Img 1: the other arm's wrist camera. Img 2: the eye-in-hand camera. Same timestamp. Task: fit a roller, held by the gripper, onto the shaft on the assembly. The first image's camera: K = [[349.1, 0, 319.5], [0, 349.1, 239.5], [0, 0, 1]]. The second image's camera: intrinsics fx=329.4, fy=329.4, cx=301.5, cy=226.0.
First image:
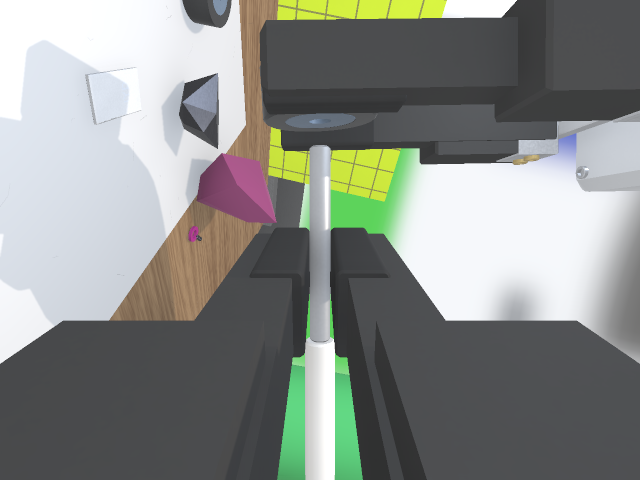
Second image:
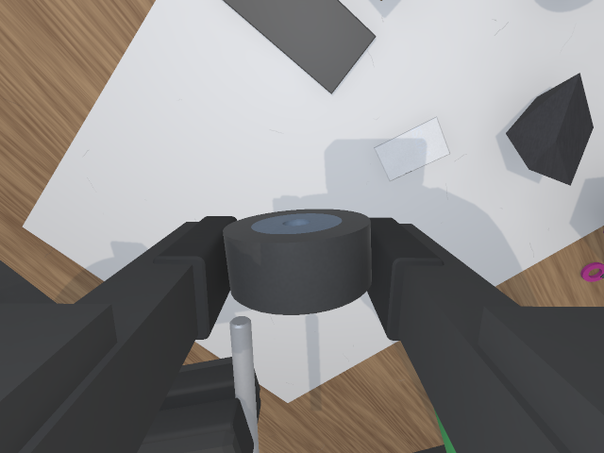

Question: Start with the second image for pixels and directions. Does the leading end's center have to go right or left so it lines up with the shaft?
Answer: Left
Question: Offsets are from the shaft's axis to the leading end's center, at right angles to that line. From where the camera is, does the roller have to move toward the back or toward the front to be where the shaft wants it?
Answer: back
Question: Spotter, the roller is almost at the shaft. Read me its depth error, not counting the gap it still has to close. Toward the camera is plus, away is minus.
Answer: +2 mm
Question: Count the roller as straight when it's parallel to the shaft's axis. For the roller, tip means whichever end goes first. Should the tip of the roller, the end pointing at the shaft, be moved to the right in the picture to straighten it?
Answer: No
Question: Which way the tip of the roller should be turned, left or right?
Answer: It should be turned to the left.
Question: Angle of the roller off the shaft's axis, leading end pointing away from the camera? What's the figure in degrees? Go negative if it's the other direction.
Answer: -3
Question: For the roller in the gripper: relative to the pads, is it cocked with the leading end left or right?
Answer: Right
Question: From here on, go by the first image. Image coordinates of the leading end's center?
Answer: (320, 121)
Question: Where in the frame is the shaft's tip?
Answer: (320, 146)
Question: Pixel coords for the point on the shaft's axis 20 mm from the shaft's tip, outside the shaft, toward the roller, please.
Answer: (320, 75)
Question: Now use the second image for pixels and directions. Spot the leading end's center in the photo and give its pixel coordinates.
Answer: (301, 282)
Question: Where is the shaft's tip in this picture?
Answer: (240, 320)
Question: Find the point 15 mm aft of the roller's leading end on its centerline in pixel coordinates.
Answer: (297, 229)
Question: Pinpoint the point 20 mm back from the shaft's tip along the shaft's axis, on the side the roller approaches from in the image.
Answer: (235, 255)
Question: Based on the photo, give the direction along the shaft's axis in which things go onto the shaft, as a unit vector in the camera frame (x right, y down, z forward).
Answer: [0.01, 0.96, 0.28]
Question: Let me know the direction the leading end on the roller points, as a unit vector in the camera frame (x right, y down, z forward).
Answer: [0.07, 0.97, 0.23]
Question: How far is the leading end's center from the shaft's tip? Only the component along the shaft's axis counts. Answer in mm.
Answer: 12 mm
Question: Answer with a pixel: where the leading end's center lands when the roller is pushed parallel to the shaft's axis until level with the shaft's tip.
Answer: (301, 320)
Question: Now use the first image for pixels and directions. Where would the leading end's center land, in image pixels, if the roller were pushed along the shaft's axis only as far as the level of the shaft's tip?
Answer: (320, 157)
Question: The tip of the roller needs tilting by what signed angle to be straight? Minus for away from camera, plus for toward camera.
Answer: +3°
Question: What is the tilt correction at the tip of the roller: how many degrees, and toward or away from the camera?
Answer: 3° toward the camera
